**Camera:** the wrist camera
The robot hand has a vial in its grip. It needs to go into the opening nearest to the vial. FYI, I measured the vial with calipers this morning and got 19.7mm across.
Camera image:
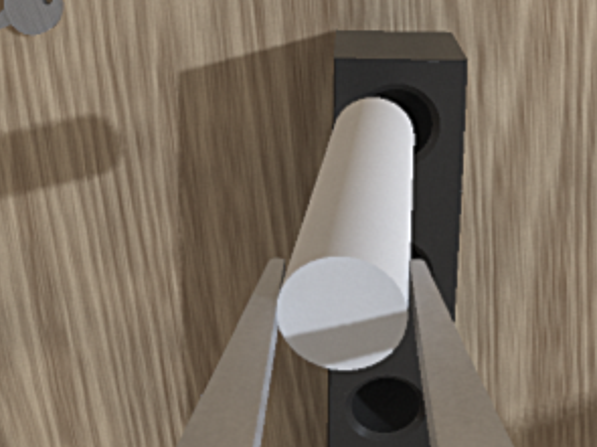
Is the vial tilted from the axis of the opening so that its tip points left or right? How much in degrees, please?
4° right
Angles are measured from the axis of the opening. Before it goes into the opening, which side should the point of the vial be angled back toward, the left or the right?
It should be angled back toward the left.
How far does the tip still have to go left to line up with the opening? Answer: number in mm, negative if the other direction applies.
-6.1
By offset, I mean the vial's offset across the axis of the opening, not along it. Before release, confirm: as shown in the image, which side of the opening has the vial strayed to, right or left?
Left
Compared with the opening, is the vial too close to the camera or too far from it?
Too close
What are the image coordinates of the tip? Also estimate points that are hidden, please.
(373, 135)
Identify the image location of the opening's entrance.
(395, 126)
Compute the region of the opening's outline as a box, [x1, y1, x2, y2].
[358, 90, 433, 161]
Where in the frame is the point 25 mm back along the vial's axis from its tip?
(368, 166)
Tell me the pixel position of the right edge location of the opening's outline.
(433, 121)
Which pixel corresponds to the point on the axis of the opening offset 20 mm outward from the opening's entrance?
(399, 147)
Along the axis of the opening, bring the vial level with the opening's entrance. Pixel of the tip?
(370, 104)
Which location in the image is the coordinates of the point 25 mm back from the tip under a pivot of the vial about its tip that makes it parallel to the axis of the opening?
(376, 166)
